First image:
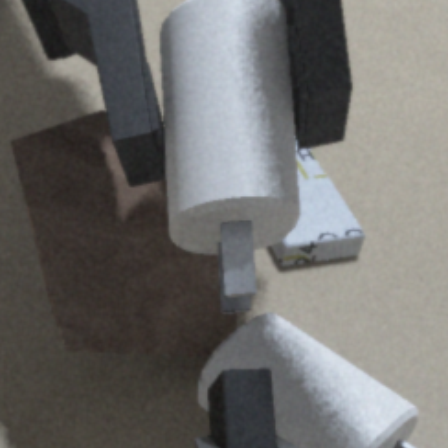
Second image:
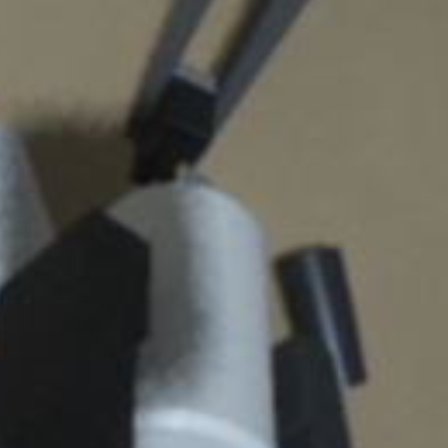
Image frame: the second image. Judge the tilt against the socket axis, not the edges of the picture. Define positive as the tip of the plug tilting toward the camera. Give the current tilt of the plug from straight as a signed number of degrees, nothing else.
-2.3

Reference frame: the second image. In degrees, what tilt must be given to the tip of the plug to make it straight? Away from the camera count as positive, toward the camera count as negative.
-2.3°

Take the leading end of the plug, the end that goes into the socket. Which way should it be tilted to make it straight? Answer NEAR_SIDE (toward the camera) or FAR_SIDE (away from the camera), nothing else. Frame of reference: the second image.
NEAR_SIDE

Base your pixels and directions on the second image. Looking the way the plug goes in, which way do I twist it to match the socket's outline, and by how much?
Counterclockwise, 7.3°

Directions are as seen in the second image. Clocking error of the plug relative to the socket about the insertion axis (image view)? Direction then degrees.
CW 7.3 deg

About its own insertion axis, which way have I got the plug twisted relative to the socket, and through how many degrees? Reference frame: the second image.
Clockwise, through 7.3 degrees.

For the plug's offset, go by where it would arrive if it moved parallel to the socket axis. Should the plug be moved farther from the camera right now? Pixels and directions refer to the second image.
Yes

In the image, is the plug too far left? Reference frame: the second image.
No

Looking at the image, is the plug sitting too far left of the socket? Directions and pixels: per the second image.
No

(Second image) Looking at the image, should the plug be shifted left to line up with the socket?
Yes

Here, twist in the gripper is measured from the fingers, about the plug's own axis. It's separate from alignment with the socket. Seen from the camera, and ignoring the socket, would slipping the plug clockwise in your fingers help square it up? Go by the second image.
Yes

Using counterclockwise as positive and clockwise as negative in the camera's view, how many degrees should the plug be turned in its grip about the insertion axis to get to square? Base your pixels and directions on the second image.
-6.2°

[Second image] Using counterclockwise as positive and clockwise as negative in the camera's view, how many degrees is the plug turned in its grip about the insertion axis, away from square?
+6.2°
